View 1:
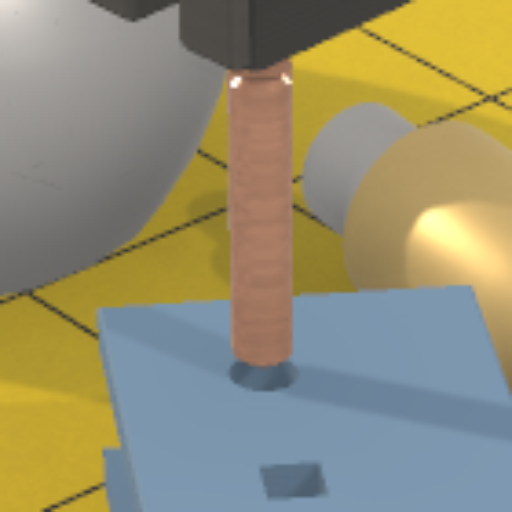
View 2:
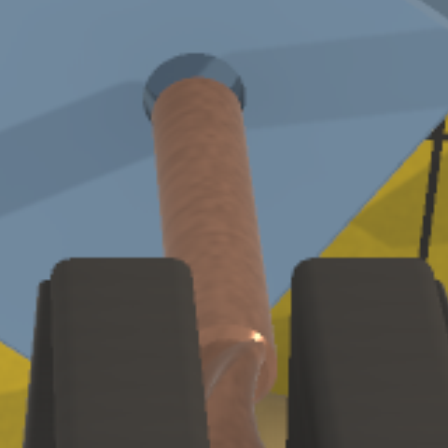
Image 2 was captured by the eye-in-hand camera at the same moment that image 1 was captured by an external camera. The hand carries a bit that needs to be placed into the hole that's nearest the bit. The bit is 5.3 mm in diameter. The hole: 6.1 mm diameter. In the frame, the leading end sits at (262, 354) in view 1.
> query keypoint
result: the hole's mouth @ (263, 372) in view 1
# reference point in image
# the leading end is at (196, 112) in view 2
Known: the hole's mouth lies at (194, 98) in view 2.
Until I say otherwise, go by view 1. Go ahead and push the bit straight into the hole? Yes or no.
Yes. It's lined up and straight, so slide it straight in.
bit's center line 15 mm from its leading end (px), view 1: (260, 193)
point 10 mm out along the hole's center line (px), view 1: (262, 267)
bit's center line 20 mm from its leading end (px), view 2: (219, 308)
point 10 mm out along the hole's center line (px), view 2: (204, 189)
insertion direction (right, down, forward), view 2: [0.01, -0.34, 0.94]
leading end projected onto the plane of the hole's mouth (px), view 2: (194, 96)
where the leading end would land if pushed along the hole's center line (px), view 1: (262, 373)
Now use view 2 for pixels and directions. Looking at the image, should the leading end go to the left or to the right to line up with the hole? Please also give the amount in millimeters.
0 mm
